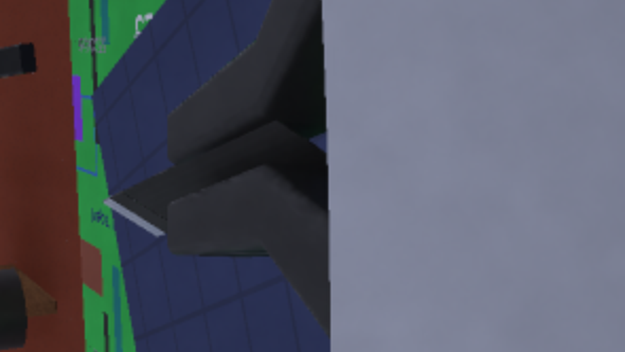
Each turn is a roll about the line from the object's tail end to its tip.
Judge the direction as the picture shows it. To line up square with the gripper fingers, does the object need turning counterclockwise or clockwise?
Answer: Counterclockwise

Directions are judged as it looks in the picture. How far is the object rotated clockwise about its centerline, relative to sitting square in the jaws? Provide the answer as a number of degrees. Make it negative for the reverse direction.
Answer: +29
